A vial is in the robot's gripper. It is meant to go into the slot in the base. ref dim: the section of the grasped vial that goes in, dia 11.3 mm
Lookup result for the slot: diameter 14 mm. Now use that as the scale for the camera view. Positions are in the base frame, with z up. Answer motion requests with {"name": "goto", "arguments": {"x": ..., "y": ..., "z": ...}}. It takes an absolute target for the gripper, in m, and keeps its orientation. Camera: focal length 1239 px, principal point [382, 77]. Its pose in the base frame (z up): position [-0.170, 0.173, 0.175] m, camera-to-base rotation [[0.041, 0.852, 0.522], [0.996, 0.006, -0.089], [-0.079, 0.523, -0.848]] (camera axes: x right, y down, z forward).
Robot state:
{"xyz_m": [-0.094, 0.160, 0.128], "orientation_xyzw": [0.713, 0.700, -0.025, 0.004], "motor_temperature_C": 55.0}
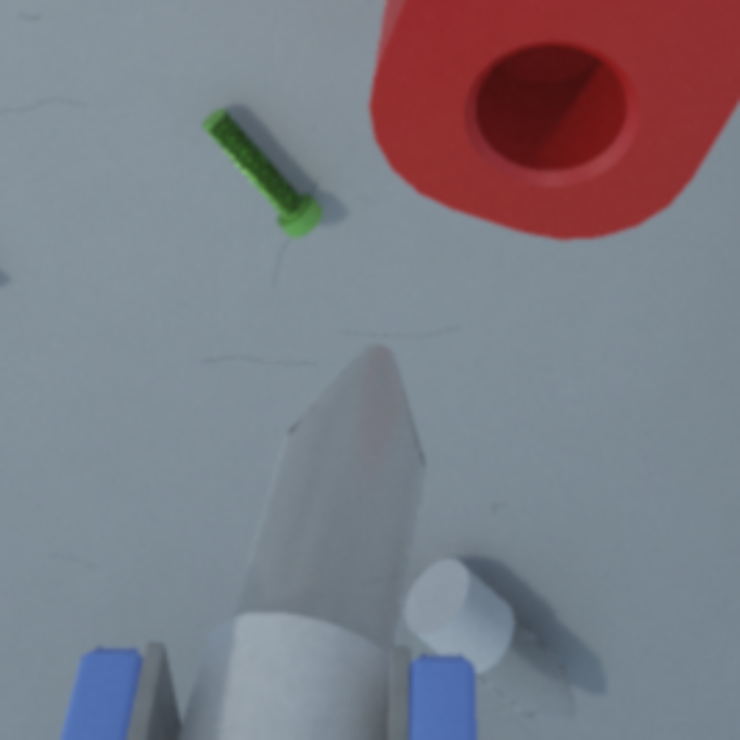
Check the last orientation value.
[0.713, 0.700, -0.025, 0.004]
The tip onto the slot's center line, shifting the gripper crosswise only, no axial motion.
{"name": "goto", "arguments": {"x": -0.105, "y": 0.175, "z": 0.128}}
